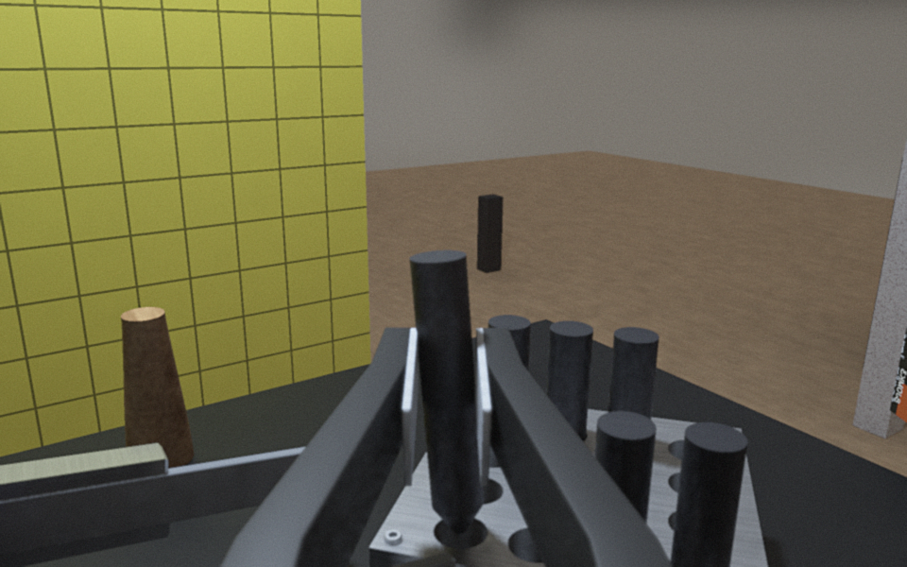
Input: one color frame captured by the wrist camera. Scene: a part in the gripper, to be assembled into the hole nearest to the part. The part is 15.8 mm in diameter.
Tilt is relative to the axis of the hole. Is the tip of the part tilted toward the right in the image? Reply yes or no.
yes

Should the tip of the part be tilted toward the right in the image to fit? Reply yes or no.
no

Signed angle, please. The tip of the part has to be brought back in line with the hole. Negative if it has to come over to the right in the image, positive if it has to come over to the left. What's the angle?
5°

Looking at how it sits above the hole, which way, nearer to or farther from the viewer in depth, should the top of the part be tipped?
Toward the viewer

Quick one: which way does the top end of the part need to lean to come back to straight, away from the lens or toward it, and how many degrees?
Toward the lens, 3°
